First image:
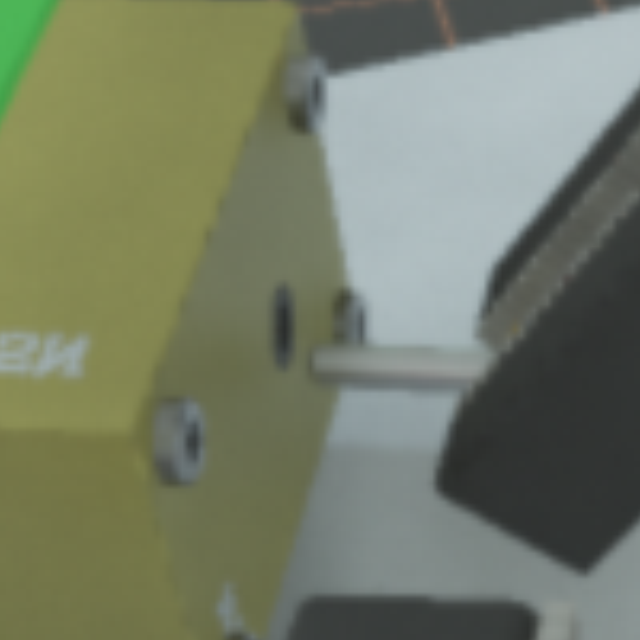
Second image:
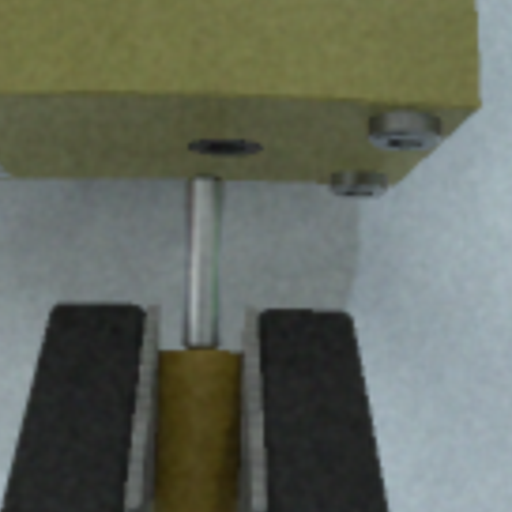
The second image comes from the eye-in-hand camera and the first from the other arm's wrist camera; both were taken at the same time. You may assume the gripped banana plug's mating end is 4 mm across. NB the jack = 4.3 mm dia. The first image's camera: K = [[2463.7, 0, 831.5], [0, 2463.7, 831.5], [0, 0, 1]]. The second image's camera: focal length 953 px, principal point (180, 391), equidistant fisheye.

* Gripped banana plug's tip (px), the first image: (313, 363)
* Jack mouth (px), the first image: (283, 327)
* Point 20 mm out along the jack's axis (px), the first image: (508, 338)
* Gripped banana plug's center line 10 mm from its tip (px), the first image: (425, 369)
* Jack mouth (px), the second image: (225, 147)
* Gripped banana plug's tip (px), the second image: (205, 177)
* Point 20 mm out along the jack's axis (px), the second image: (221, 344)
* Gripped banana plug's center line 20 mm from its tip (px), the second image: (200, 370)
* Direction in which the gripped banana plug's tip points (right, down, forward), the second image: [0.03, -1.00, -0.03]
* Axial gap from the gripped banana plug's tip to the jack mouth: 3 mm
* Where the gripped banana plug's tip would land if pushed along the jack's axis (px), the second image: (206, 152)
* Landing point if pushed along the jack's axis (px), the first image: (283, 362)

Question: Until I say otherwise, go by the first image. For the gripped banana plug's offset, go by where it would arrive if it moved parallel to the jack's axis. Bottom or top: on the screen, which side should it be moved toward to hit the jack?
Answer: top

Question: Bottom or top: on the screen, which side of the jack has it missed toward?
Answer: bottom
